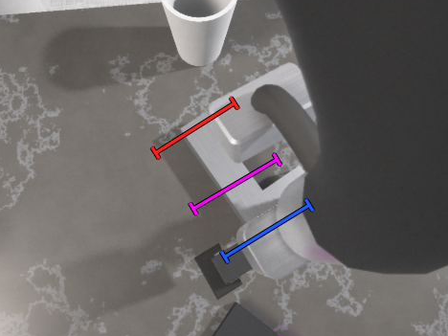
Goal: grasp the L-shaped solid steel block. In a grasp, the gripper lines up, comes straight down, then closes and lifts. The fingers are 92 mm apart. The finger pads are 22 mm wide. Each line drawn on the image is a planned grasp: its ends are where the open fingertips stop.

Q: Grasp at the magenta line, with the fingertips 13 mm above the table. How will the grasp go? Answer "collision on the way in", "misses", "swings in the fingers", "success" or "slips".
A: success
